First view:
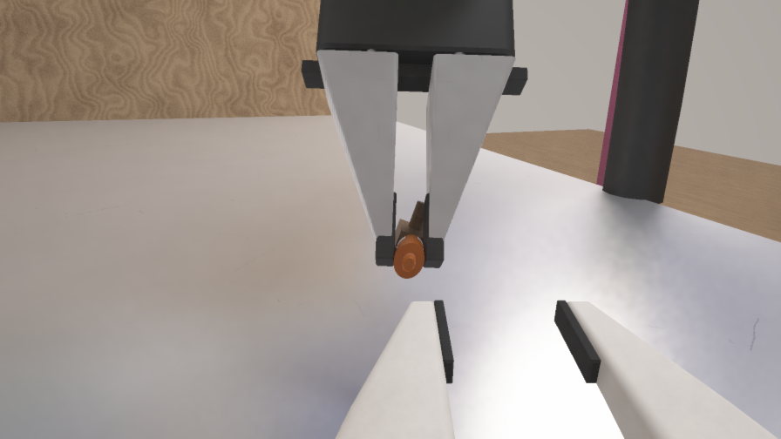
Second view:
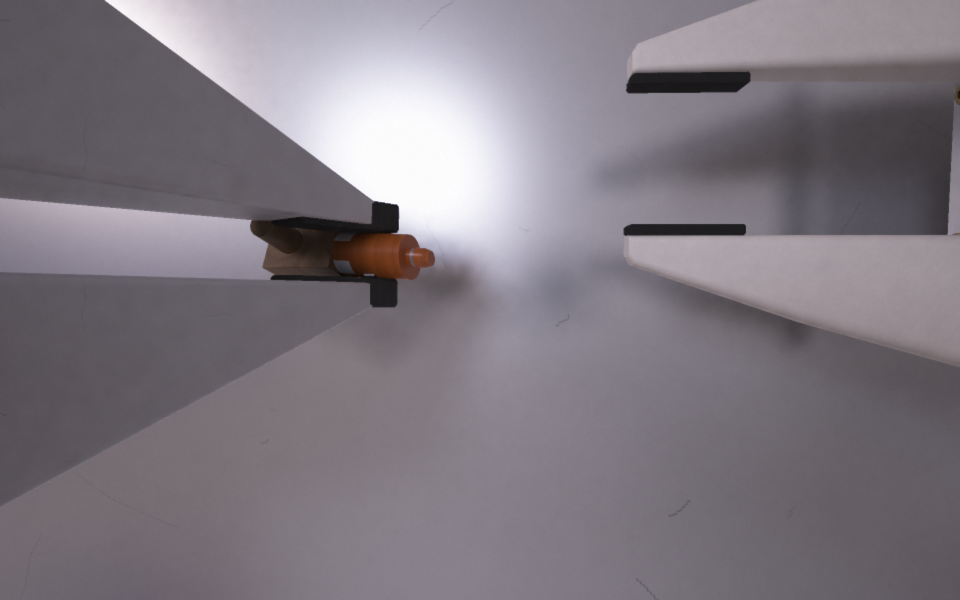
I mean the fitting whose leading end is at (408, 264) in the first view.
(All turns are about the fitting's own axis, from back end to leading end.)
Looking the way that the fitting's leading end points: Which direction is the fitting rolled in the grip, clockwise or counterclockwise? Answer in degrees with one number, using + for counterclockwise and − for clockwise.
18
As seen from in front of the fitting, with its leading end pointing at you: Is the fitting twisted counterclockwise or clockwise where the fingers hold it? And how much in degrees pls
Clockwise, 18°
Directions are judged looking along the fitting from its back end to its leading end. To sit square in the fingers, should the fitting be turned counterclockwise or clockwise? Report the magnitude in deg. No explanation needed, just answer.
Clockwise, 18°
